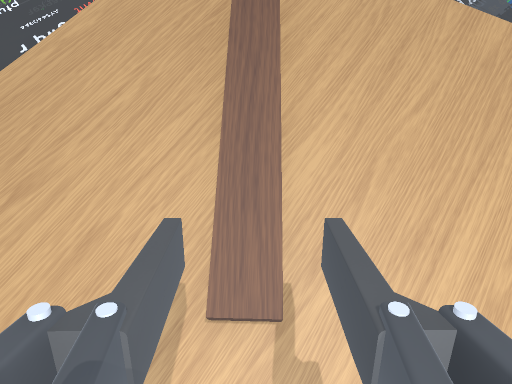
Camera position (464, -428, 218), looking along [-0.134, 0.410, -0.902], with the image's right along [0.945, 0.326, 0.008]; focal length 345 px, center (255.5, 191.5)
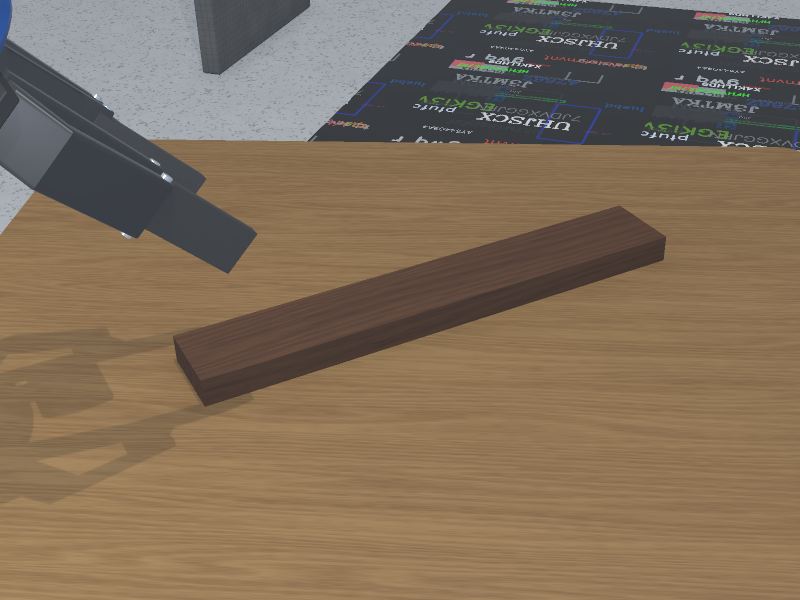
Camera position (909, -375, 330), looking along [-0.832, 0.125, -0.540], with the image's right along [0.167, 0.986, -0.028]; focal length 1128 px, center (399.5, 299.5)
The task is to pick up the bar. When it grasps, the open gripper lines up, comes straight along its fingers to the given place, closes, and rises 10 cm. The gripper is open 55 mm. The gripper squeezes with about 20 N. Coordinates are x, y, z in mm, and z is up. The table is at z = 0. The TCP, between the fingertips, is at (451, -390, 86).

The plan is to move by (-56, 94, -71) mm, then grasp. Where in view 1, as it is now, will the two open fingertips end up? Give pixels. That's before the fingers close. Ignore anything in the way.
(184, 128) and (261, 128)

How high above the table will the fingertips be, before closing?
15 mm

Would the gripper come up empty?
Yes
